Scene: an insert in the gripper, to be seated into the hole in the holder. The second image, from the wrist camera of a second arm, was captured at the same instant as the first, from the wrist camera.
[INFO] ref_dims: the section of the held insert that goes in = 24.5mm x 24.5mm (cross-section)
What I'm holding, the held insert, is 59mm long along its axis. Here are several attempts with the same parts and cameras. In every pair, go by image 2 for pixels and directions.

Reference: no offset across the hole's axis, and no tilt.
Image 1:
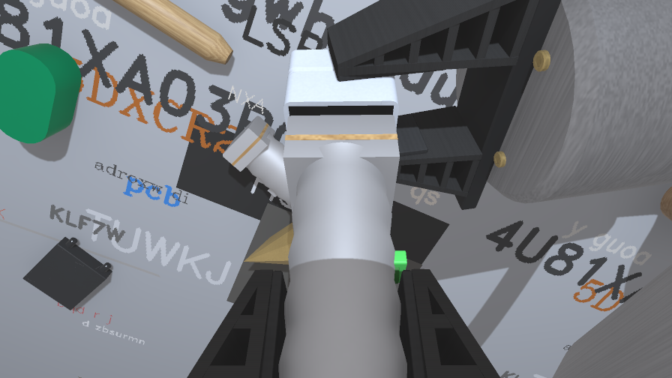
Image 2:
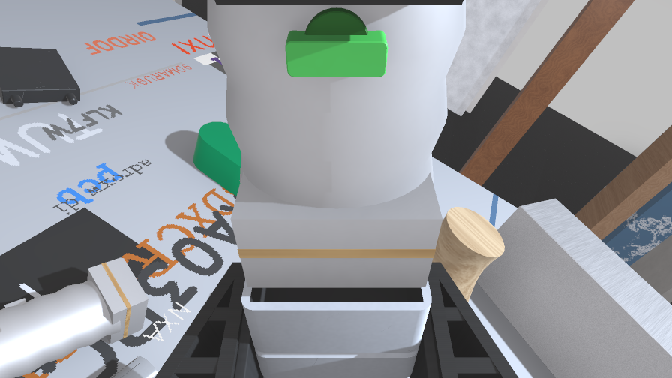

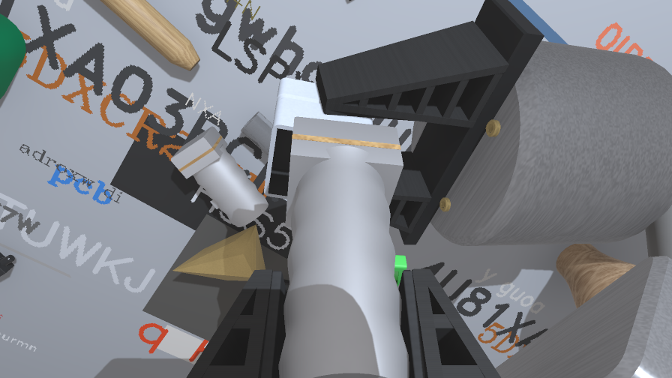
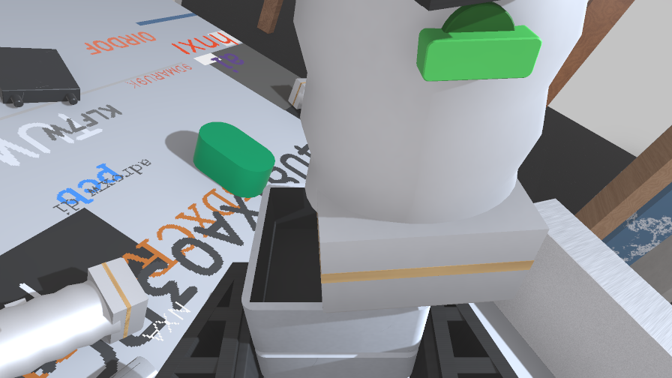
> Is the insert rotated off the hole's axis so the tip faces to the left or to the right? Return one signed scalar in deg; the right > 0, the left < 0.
0.0

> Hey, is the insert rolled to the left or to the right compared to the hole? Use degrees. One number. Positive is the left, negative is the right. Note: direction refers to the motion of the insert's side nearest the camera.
-4.6

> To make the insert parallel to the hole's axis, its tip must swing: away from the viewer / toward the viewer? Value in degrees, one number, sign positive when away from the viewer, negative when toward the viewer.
0.0

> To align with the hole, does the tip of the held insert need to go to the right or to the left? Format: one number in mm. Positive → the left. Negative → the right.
+9.9
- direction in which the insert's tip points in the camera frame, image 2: [0.00, 0.74, 0.67]

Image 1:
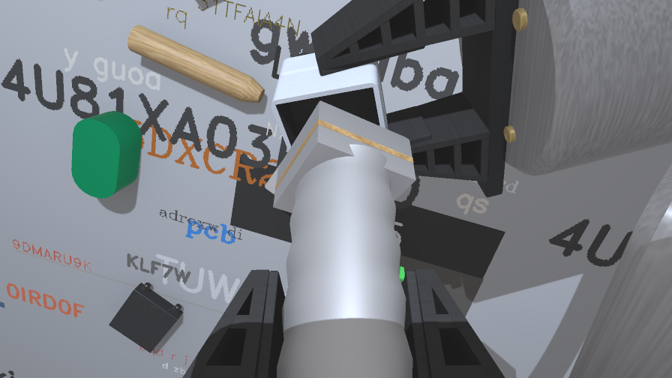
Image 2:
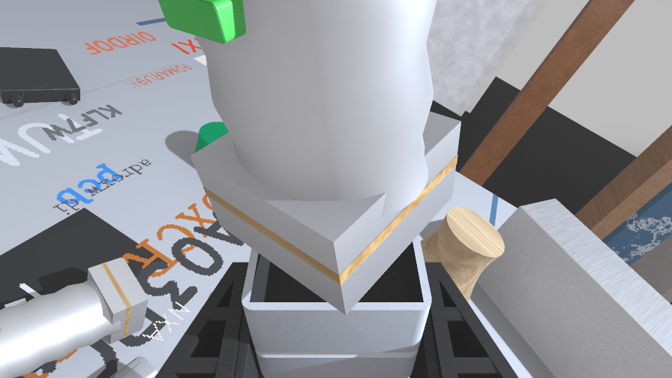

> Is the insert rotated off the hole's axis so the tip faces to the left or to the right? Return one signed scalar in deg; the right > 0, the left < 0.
+6.0

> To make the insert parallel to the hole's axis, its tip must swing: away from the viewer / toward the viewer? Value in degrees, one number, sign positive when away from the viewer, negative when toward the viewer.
-0.5

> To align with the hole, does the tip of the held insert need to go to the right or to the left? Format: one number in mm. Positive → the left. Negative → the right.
0.0
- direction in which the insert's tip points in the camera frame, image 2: [0.11, 0.73, 0.68]

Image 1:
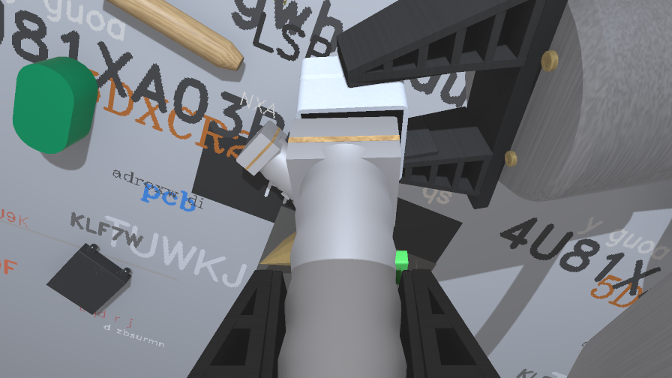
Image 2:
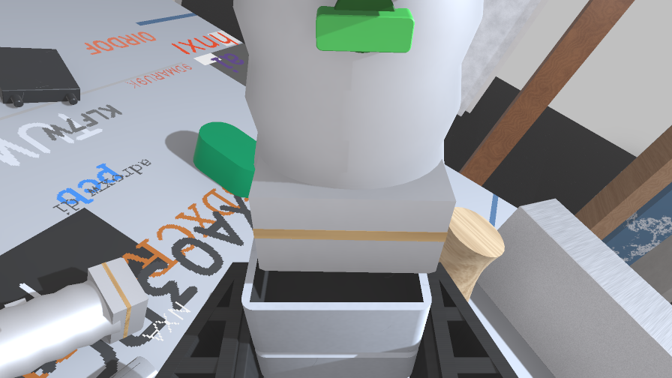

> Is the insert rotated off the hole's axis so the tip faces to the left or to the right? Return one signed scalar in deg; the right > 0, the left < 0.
-1.5

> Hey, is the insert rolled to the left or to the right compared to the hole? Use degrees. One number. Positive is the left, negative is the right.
0.0

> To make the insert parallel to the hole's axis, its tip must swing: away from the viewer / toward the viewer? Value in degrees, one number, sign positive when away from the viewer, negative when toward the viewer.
+1.4

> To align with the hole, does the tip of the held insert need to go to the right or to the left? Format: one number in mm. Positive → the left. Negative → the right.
+1.5
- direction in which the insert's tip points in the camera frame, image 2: [-0.03, 0.76, 0.65]

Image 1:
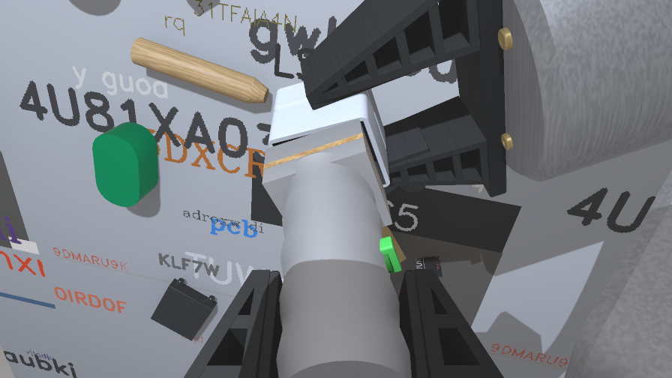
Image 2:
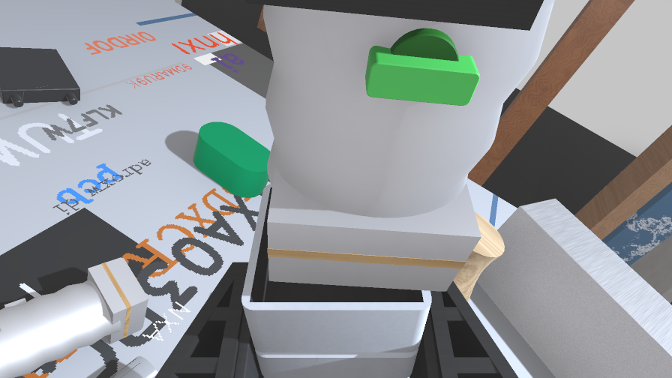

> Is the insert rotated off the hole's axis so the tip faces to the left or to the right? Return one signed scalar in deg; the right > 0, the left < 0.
-6.5

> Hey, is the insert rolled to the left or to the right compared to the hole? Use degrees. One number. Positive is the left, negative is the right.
0.0

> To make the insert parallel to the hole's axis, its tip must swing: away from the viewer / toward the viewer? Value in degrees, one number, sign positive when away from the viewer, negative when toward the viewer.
-6.5

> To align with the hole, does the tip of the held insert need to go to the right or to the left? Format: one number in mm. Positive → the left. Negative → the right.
+3.0
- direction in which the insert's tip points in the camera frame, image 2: [-0.11, 0.65, 0.75]

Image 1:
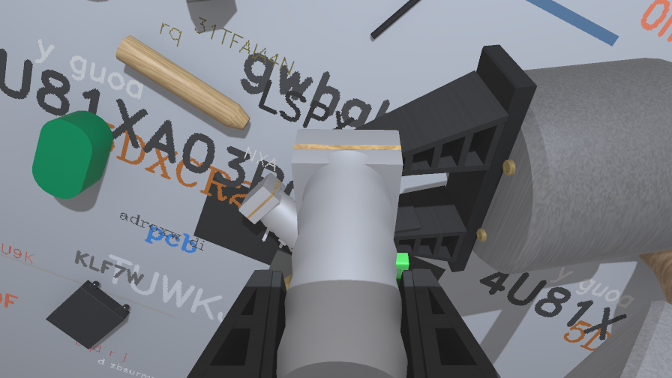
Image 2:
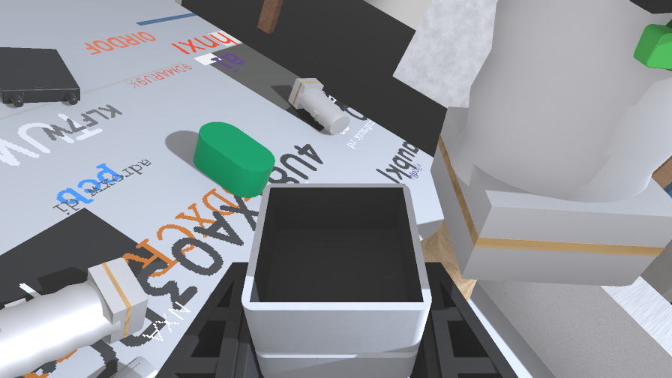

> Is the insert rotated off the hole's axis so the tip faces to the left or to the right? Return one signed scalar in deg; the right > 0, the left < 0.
-3.6

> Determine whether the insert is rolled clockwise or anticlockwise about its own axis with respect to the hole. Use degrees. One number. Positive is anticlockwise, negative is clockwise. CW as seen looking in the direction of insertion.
0.0

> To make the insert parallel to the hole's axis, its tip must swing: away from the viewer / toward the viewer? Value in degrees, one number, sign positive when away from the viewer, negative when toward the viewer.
+3.2

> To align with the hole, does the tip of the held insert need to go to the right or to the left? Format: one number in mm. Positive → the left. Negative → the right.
+27.6
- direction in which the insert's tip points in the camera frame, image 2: [-0.08, 0.76, 0.64]
